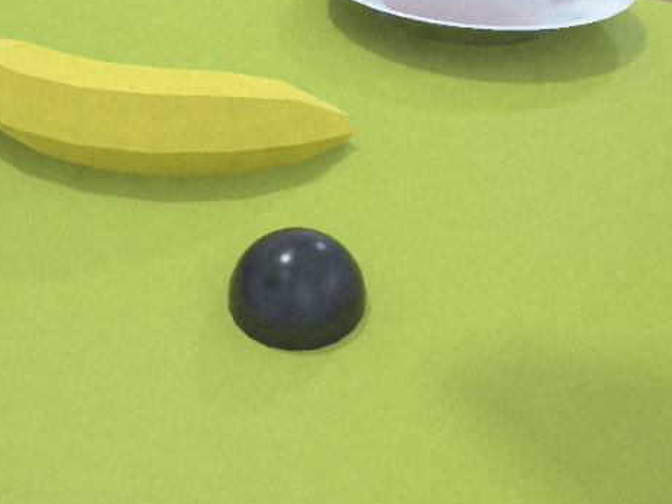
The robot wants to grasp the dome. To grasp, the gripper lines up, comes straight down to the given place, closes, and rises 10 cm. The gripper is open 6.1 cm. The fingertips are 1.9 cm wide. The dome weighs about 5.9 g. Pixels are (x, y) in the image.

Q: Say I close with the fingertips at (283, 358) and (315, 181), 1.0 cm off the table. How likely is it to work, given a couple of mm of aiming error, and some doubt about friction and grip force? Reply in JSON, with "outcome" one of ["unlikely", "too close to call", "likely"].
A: {"outcome": "too close to call"}
